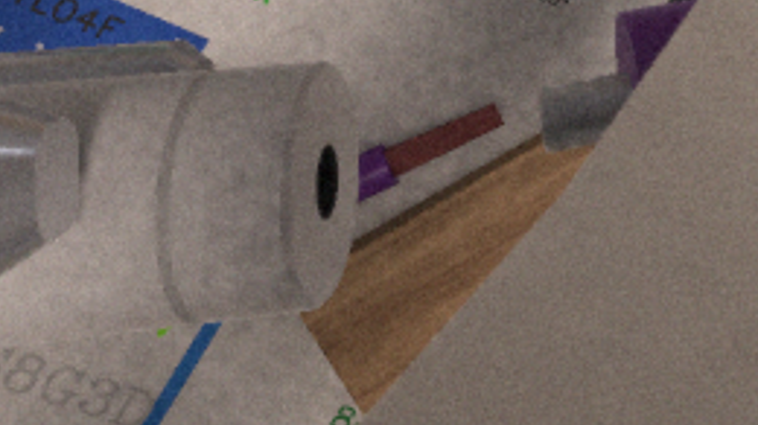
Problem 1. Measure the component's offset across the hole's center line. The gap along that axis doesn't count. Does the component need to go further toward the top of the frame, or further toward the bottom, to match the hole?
Further toward the bottom

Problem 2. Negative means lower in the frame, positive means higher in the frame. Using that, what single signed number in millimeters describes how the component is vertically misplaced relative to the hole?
+2 mm

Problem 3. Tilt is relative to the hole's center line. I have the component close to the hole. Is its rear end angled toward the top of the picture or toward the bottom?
Top

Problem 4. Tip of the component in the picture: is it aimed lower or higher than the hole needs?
lower

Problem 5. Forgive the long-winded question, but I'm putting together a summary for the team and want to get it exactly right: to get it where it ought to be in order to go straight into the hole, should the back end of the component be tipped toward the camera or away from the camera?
Toward

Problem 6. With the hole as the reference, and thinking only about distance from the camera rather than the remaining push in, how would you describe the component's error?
Closer to the camera than the target
